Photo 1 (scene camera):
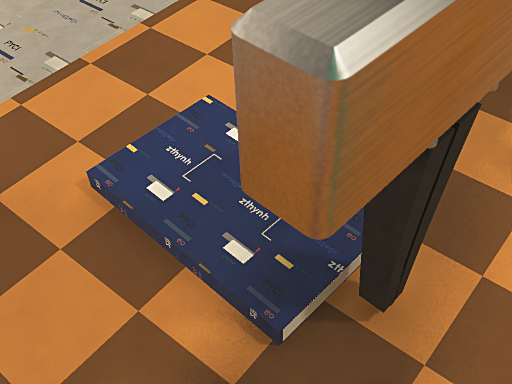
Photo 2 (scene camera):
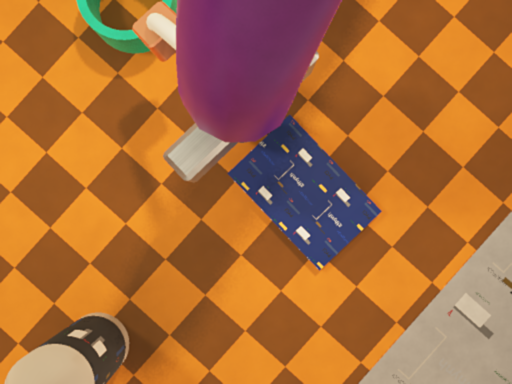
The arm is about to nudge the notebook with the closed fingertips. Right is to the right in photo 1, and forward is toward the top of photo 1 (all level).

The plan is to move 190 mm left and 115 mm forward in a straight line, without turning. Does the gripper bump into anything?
Yes
